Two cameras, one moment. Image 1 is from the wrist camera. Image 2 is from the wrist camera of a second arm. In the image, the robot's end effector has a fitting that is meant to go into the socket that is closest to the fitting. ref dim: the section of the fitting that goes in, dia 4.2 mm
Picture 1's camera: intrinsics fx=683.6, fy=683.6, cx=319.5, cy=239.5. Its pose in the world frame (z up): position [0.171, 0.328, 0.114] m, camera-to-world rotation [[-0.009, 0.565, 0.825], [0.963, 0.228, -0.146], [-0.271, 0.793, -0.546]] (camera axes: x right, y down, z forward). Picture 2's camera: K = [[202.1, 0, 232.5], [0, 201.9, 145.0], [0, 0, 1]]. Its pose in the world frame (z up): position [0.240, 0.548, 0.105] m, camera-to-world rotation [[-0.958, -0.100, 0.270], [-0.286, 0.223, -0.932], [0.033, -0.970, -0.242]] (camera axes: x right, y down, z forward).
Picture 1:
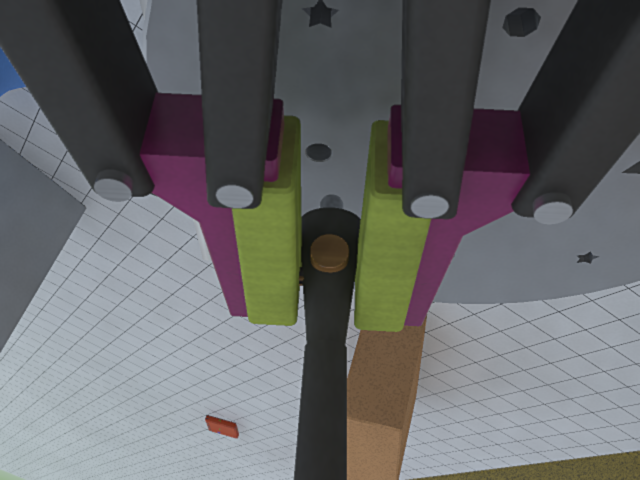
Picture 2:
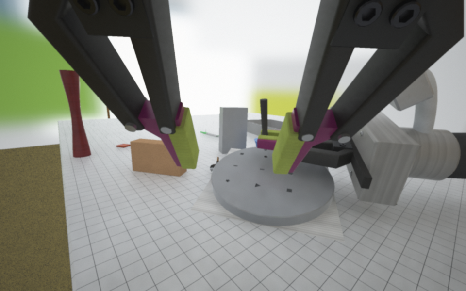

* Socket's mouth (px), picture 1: x=318, y=152
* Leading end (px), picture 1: x=331, y=199
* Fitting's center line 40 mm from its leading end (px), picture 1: x=322, y=422
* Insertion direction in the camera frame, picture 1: [0.05, -0.82, 0.56]
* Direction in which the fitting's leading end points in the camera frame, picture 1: [0.04, -0.86, 0.51]
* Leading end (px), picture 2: x=265, y=150
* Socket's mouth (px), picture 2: x=266, y=156
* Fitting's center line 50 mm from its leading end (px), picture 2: x=264, y=110
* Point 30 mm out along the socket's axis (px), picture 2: x=267, y=134
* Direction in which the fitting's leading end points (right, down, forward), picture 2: [0.10, 0.90, 0.43]
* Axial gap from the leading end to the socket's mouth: 10 mm
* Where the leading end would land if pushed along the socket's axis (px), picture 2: x=265, y=157
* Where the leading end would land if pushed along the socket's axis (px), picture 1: x=334, y=156

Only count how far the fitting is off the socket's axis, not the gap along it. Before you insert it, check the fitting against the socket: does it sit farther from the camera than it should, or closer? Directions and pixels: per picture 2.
Closer

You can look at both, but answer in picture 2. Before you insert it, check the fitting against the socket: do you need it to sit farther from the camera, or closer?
Farther

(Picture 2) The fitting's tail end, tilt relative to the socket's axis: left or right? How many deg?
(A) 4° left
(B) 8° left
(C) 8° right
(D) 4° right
A

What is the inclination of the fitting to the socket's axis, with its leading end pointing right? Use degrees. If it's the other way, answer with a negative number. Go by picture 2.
4

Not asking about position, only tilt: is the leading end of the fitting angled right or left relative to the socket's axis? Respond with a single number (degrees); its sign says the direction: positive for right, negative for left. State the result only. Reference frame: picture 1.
-1

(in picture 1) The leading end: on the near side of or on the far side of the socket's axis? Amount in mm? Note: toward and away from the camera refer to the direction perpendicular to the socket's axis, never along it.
Far side, 1 mm
